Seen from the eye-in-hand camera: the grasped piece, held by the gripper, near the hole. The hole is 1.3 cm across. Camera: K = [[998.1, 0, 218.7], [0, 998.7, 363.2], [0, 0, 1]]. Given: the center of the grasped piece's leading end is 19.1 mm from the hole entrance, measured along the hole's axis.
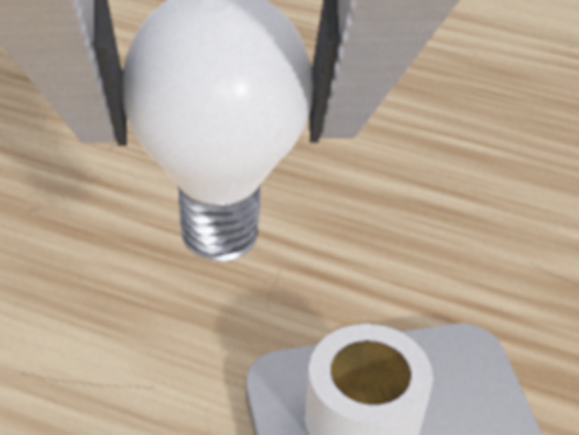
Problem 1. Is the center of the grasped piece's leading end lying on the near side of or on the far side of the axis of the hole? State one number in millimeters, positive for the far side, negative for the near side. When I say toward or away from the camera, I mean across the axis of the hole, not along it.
9.1
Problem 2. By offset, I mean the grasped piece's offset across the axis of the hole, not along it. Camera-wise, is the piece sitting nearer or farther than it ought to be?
farther
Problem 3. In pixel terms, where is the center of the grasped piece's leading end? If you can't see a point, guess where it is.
(219, 234)
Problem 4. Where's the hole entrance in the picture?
(370, 371)
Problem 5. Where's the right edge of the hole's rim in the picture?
(412, 375)
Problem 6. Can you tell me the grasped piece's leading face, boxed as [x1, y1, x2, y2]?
[181, 207, 258, 262]
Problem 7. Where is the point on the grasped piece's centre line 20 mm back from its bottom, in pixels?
(218, 128)
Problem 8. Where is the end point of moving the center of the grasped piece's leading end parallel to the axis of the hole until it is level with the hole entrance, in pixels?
(221, 316)
